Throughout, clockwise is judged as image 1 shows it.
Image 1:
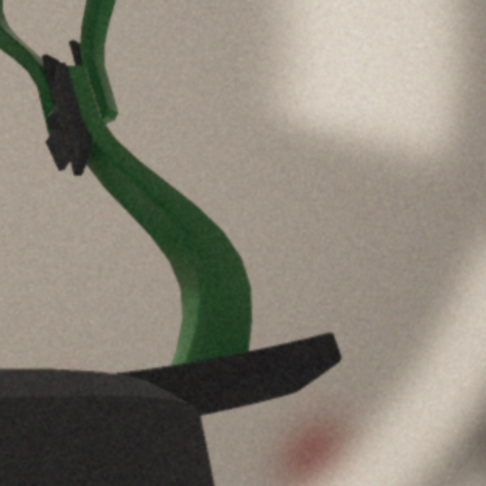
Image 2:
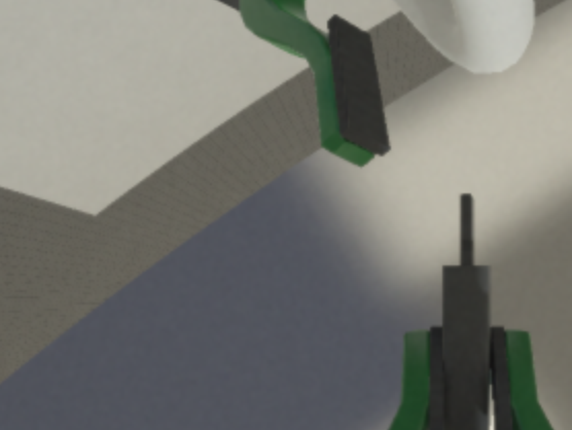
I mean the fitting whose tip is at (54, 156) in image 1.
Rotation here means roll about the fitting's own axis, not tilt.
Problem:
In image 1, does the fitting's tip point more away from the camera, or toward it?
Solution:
toward

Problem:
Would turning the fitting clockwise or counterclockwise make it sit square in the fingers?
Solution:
counterclockwise
